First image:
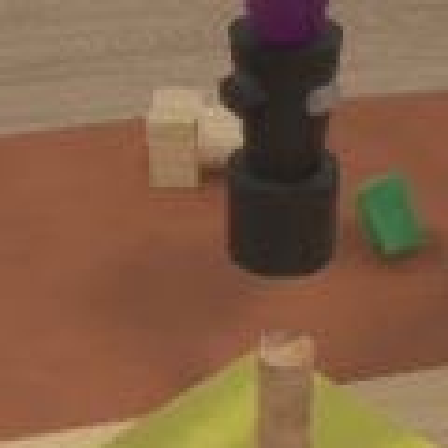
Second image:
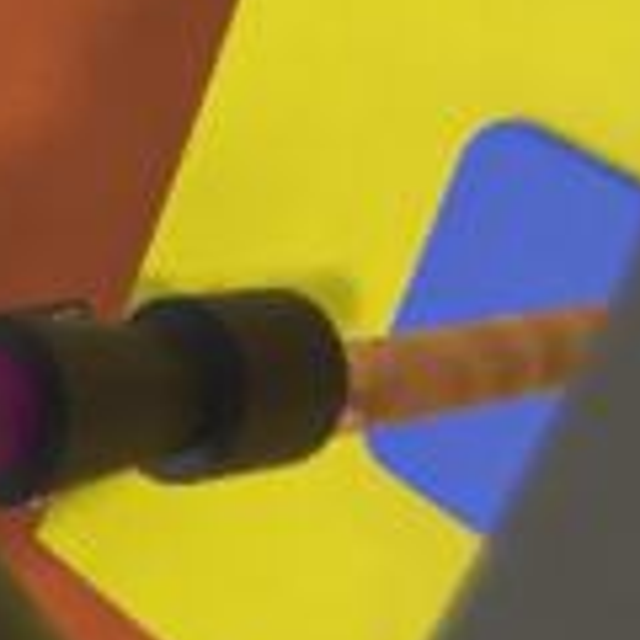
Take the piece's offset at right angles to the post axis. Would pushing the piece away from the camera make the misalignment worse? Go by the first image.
Yes
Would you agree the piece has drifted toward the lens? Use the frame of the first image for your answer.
No
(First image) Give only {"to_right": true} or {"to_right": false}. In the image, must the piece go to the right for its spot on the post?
{"to_right": true}
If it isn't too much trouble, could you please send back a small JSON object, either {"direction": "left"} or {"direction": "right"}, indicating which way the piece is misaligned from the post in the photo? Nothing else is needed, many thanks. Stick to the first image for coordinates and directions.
{"direction": "left"}
